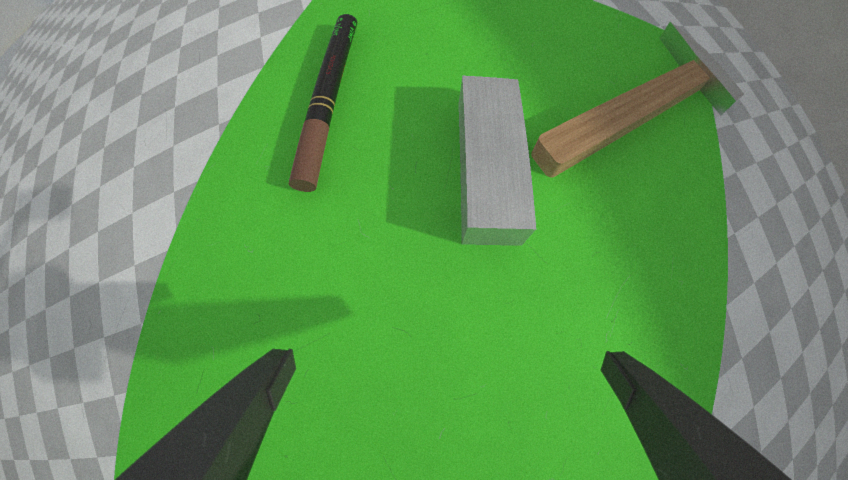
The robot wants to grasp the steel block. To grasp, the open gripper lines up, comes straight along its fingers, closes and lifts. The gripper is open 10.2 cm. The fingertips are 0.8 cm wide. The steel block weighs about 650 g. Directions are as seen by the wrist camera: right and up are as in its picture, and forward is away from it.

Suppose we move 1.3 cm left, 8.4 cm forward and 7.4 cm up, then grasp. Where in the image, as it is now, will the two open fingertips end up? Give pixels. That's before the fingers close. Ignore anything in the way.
[324, 175] and [510, 179]

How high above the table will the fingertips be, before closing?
1.1 cm

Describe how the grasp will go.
A finger hits the steel block on the way in.

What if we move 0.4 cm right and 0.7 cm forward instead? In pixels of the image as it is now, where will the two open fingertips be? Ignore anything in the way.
[314, 353] and [604, 353]
